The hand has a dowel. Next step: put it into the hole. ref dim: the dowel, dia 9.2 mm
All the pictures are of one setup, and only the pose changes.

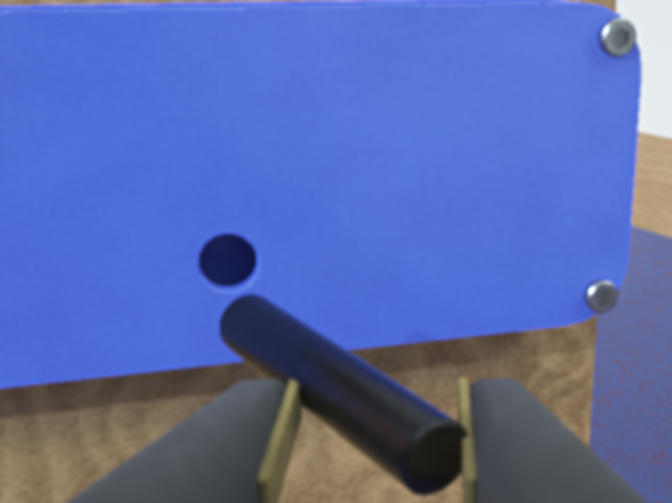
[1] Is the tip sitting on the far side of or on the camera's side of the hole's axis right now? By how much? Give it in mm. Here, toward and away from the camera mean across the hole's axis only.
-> far side, 2.0 mm
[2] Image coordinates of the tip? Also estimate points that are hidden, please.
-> [247, 323]
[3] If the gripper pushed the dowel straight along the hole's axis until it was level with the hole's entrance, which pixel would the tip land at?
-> [232, 274]
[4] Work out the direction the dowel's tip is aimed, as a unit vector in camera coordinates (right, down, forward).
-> [-0.58, -0.35, 0.74]

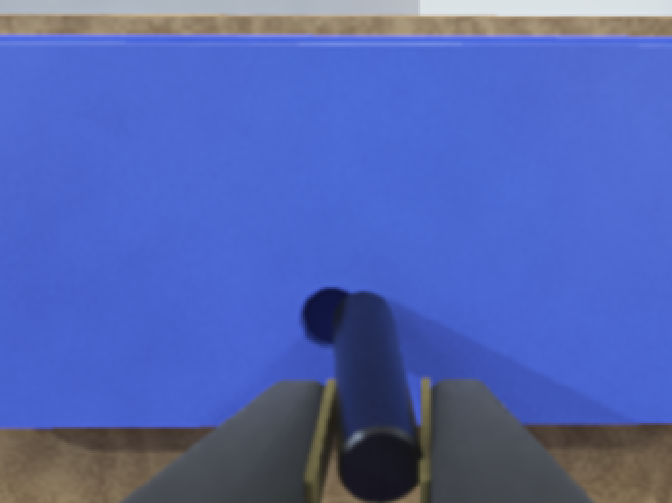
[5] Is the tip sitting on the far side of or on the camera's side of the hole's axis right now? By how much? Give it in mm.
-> camera's side, 1.4 mm
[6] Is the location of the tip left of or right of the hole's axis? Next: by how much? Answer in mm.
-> right, 4.4 mm
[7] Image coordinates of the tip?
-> [363, 319]
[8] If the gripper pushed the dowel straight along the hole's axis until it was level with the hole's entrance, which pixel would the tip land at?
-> [363, 318]
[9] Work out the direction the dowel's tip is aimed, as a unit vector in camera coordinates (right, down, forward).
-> [-0.12, -0.38, 0.92]

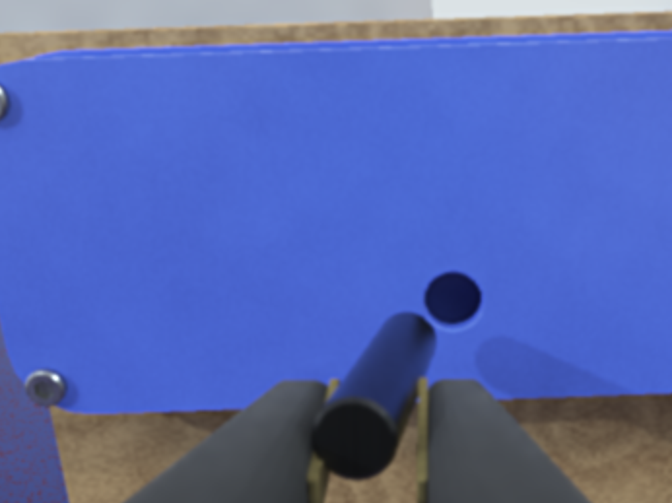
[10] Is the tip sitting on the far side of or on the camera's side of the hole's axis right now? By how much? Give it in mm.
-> far side, 2.0 mm
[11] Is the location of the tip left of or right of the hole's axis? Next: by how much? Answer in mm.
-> left, 7.2 mm
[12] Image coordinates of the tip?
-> [407, 340]
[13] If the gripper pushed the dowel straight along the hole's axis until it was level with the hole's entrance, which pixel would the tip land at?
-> [409, 313]
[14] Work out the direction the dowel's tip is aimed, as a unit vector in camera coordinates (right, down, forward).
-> [0.07, -0.25, 0.97]

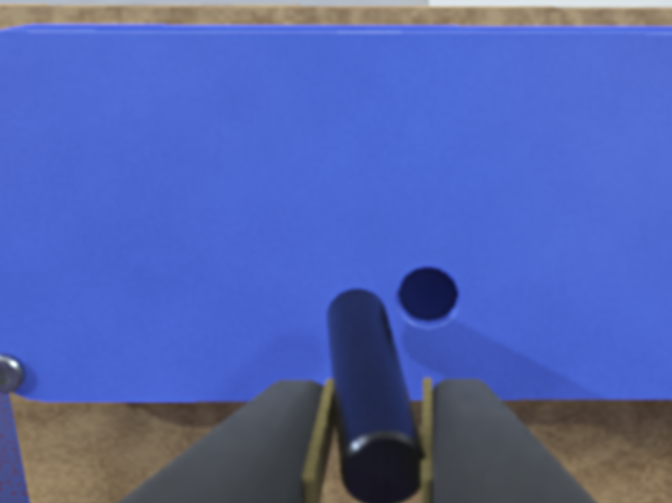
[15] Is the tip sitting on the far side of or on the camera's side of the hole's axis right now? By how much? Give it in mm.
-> far side, 1.4 mm
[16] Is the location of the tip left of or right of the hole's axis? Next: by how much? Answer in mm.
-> left, 10.6 mm
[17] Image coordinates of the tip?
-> [356, 316]
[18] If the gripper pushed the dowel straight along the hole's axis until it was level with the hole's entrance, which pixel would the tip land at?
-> [360, 299]
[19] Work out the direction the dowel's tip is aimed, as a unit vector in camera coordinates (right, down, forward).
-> [-0.15, -0.39, 0.91]

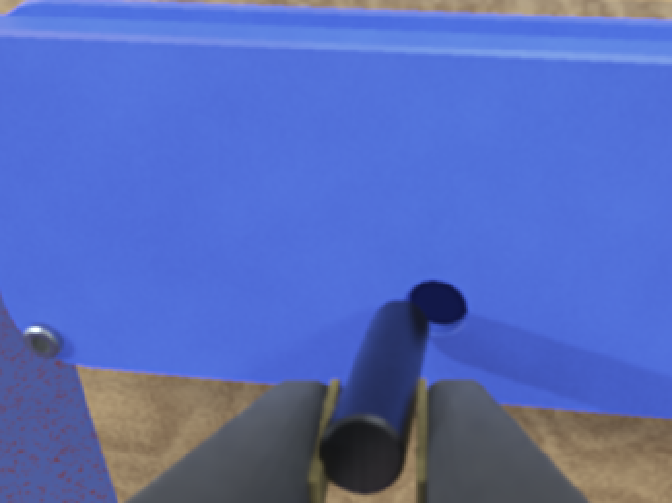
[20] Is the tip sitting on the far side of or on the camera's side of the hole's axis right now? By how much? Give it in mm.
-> far side, 1.8 mm
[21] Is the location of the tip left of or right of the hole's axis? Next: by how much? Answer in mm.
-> left, 4.3 mm
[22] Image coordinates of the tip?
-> [400, 328]
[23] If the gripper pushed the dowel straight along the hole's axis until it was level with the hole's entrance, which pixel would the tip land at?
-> [406, 308]
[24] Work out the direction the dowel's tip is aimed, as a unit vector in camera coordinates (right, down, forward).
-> [0.03, -0.33, 0.95]

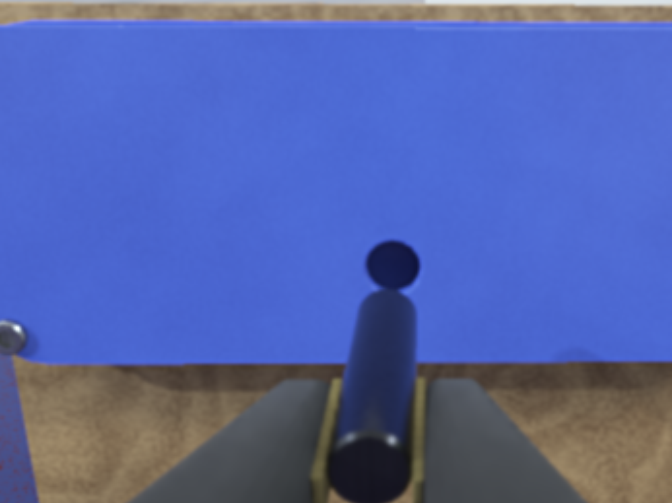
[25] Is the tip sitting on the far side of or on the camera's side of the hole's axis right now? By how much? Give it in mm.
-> 0.0 mm
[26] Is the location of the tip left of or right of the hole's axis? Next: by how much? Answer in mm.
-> 0.0 mm
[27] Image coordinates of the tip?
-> [387, 317]
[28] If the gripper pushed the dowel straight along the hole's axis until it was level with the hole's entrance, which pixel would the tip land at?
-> [393, 268]
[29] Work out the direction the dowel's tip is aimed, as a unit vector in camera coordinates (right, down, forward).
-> [-0.02, -0.39, 0.92]

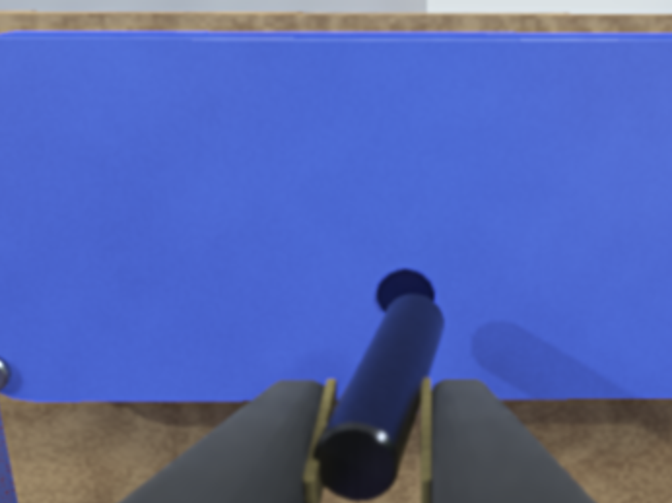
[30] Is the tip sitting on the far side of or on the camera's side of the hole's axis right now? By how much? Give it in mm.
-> camera's side, 0.1 mm
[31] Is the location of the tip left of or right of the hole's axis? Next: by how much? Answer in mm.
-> right, 1.6 mm
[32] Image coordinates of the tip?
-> [414, 322]
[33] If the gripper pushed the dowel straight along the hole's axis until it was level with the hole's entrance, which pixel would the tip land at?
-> [415, 299]
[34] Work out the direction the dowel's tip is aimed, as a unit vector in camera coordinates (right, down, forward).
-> [0.09, -0.36, 0.93]
